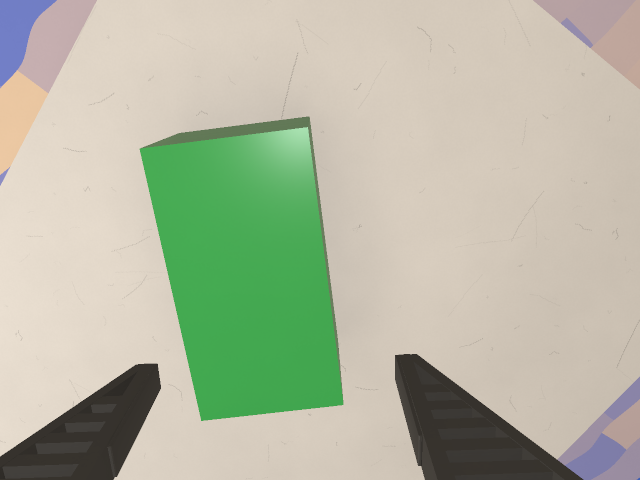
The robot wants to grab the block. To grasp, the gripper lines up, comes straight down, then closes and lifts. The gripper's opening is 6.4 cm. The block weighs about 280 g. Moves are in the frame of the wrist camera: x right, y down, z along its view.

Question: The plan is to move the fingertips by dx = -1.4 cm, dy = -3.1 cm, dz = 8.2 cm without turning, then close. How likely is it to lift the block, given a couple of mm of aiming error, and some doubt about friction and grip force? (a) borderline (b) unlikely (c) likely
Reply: c

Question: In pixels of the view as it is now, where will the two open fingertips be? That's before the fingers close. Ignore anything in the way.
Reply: (186, 252) and (334, 247)

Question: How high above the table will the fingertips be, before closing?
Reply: 1.2 cm

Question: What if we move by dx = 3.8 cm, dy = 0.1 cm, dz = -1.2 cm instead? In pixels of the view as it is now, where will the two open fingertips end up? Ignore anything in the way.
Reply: (299, 391) and (556, 381)

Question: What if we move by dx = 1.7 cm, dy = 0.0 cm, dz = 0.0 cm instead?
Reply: (220, 375) and (455, 367)

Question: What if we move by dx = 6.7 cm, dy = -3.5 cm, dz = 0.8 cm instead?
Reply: (401, 248) and (624, 239)

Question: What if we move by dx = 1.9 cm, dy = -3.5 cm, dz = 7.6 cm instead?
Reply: (260, 243) and (413, 237)
